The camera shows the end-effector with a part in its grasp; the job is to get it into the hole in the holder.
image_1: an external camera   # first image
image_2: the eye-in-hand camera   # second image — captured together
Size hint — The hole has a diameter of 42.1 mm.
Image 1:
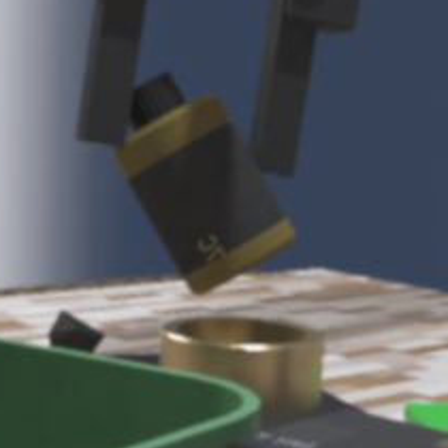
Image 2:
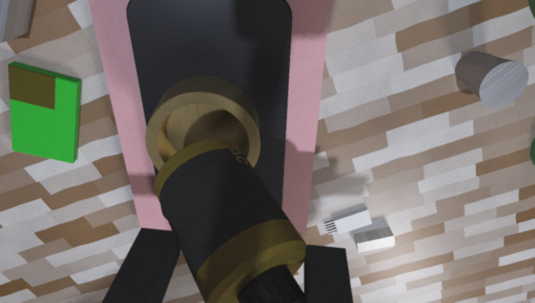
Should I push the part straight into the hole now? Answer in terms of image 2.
No. Swing the part's back end 31 degrees left and 10 degrees toward the camera, pivoting on its leading end. Then slide it straight in.
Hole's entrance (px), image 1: [243, 330]
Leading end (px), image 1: [246, 268]
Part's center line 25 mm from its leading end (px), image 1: [206, 199]
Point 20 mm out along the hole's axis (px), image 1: [246, 268]
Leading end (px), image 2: [198, 170]
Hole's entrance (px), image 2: [203, 145]
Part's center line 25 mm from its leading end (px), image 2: [225, 217]
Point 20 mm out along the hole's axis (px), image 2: [198, 170]
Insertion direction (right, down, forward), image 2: [-0.06, -0.51, 0.86]
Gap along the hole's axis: 20 mm
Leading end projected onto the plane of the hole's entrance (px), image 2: [203, 146]
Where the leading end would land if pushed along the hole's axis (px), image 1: [242, 330]
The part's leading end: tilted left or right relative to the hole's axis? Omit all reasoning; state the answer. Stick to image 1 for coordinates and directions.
Right
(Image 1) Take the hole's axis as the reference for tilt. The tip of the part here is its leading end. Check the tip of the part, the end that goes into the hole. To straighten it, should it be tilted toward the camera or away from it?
Away from it
